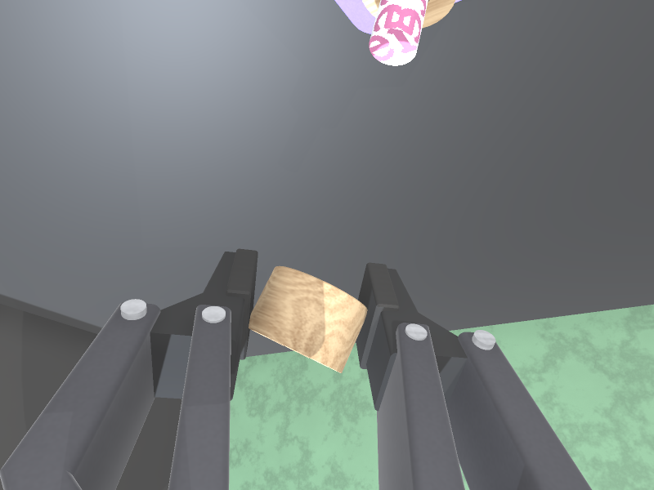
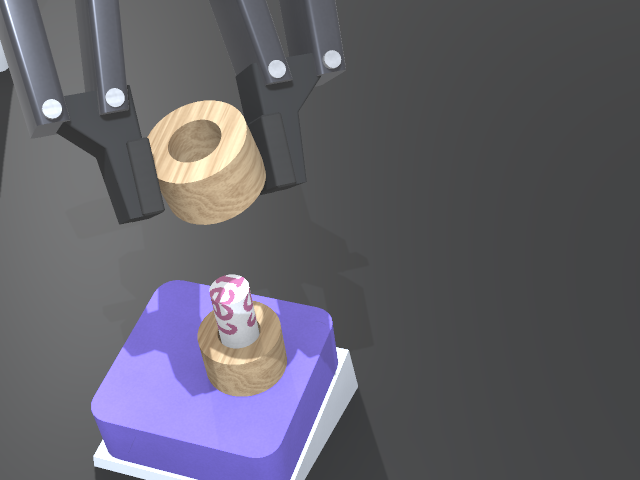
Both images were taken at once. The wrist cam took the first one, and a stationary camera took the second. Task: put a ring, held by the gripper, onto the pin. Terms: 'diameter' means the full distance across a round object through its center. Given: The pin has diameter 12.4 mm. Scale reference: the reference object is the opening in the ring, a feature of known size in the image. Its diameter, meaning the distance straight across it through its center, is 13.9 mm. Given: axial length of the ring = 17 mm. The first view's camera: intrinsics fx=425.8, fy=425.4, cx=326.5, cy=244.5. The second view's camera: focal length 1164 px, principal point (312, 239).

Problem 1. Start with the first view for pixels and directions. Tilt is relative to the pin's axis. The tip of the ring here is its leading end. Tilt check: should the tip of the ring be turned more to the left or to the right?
left

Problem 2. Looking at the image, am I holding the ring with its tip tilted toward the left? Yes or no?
No

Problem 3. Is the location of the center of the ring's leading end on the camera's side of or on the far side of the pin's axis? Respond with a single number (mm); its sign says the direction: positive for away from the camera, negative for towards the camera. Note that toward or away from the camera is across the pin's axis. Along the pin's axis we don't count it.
+20.7

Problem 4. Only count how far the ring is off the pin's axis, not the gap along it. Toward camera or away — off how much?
20.7 mm away from the camera.

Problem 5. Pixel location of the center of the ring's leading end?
(321, 289)

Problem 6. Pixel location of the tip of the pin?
(392, 48)

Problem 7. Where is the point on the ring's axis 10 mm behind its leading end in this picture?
(304, 325)

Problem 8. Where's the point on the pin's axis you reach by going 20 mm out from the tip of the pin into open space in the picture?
(376, 113)

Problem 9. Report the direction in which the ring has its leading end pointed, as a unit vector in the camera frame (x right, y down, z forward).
[0.42, -0.87, 0.26]

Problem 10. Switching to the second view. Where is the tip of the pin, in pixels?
(229, 289)

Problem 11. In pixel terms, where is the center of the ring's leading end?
(216, 183)

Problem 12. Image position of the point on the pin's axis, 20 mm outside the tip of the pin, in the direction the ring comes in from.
(218, 243)

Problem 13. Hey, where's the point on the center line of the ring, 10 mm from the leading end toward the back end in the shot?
(203, 158)

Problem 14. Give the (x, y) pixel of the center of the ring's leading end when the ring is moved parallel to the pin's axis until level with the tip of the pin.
(250, 336)

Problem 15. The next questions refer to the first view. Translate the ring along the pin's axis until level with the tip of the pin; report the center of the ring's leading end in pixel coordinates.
(370, 96)
